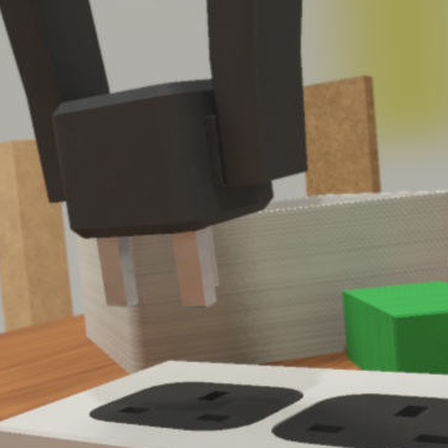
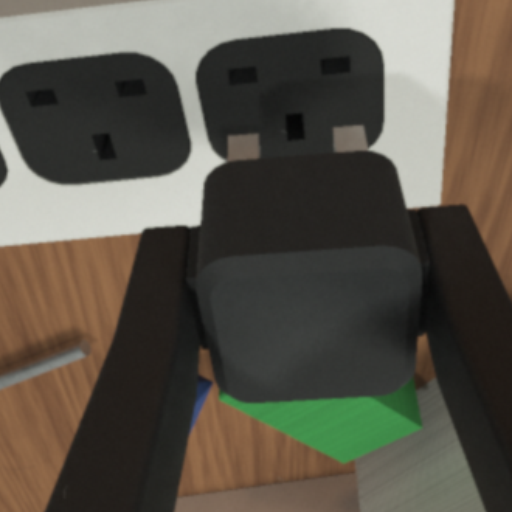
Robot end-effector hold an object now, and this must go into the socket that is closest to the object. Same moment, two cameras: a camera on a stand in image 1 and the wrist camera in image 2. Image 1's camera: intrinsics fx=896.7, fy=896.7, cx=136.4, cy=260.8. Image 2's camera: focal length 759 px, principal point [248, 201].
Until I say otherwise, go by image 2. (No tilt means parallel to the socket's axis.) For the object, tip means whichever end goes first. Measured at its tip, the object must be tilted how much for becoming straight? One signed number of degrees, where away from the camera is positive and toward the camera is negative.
-4°

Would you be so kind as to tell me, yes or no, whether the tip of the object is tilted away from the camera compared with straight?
Yes

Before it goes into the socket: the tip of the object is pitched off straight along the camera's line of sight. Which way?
Away from the lens

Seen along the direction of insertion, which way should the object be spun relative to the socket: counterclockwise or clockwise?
It should be spun counterclockwise.

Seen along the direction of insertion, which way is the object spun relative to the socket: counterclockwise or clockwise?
It's spun clockwise.
